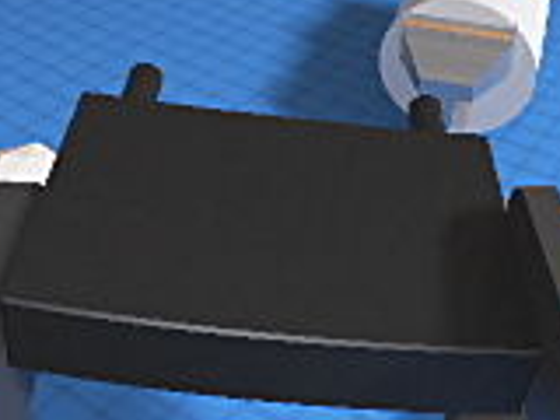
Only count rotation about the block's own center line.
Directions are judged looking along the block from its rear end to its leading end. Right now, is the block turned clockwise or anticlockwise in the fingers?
Clockwise
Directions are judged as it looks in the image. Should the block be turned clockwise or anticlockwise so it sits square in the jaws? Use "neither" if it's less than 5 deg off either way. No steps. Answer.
Anticlockwise
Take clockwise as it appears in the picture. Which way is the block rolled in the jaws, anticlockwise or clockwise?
Clockwise
